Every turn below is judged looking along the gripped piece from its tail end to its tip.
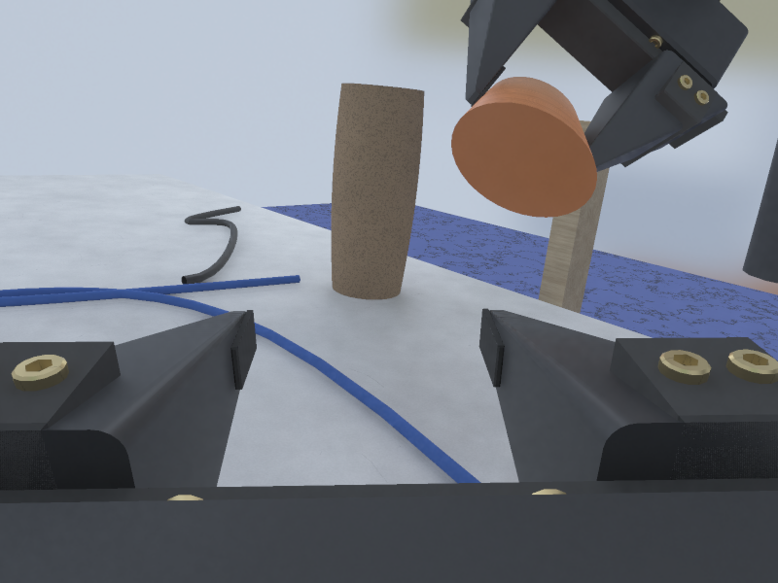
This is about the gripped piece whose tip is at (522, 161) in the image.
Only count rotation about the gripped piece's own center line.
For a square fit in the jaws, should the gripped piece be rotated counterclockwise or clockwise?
Counterclockwise

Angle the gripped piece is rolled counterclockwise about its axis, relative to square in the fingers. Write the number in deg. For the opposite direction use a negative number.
-14
